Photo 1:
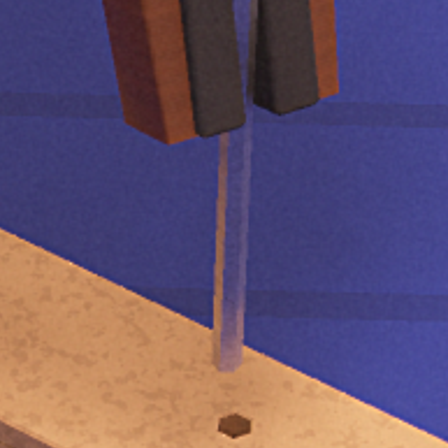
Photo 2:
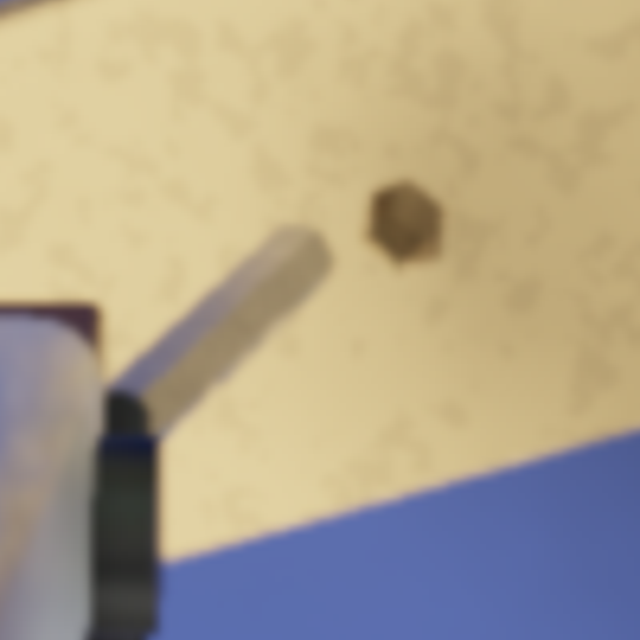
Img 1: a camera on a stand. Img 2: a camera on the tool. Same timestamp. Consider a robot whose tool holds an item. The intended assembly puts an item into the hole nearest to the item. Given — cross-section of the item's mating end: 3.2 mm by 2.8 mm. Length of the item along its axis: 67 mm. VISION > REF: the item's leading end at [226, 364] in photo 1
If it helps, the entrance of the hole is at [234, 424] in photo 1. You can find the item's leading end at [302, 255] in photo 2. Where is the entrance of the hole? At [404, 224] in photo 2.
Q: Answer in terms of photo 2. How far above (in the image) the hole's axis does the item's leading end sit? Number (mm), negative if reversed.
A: +2.0

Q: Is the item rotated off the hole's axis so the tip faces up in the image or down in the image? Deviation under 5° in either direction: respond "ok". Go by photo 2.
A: ok

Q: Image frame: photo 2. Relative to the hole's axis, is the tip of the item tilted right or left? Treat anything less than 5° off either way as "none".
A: none

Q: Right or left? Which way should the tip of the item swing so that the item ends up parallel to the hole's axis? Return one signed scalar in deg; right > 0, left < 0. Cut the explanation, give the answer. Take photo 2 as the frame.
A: 0

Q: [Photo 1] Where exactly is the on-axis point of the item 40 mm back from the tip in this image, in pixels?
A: [238, 64]

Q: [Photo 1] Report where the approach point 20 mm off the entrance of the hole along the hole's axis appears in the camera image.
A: [240, 285]

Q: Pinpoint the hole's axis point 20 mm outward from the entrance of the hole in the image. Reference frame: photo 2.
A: [242, 383]

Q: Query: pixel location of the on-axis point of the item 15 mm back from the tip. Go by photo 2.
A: [168, 381]

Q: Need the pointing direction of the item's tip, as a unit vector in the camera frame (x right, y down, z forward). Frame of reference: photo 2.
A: [0.33, -0.17, 0.93]

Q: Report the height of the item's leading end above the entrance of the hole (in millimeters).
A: 10.4 mm

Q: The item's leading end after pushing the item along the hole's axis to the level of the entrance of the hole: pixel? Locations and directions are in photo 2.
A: [383, 179]

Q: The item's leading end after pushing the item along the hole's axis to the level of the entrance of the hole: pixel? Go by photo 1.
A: [224, 436]
